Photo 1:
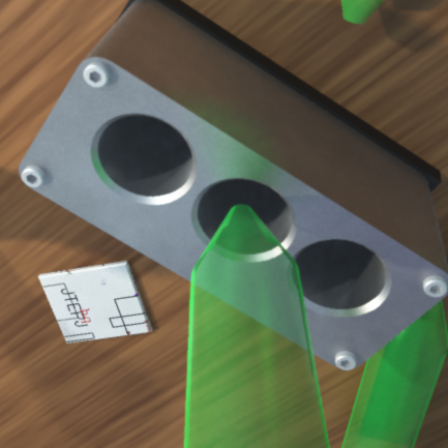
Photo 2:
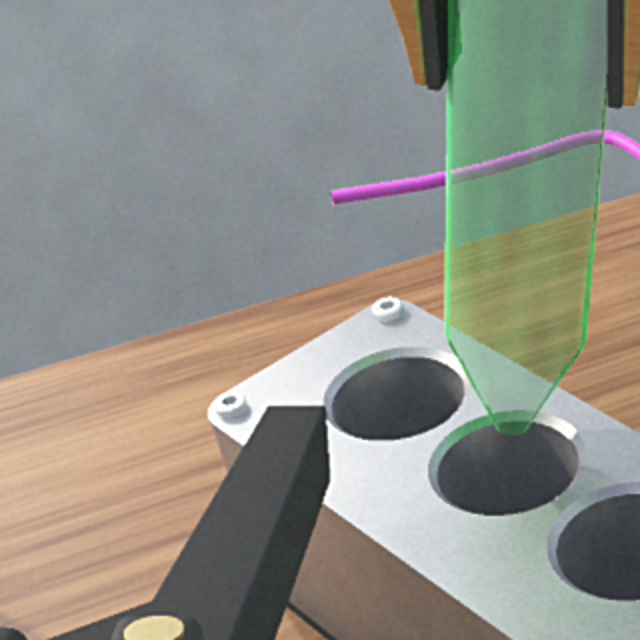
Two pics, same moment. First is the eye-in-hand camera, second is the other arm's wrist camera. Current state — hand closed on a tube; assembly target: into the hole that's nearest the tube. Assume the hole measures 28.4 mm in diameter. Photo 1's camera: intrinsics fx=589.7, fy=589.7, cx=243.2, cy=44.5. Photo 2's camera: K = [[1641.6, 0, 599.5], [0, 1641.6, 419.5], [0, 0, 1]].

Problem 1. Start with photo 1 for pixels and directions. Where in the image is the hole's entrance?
[243, 221]
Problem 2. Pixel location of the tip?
[241, 213]
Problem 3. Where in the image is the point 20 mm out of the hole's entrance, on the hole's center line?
[233, 273]
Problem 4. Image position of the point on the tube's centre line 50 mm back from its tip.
[251, 377]
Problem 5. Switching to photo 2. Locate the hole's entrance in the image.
[506, 461]
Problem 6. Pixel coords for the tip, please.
[511, 423]
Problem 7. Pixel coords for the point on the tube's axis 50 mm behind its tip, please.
[521, 218]
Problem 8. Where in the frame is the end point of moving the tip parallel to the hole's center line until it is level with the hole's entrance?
[514, 439]
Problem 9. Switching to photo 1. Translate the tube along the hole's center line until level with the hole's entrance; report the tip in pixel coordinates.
[243, 204]
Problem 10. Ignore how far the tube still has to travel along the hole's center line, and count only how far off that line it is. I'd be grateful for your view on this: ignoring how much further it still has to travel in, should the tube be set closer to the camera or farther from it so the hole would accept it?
farther
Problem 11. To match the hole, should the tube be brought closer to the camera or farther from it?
Farther
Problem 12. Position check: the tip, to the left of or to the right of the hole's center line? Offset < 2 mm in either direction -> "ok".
ok
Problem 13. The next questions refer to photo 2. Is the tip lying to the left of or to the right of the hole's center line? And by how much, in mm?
Right, 2 mm
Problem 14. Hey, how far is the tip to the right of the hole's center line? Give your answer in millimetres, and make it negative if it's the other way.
2
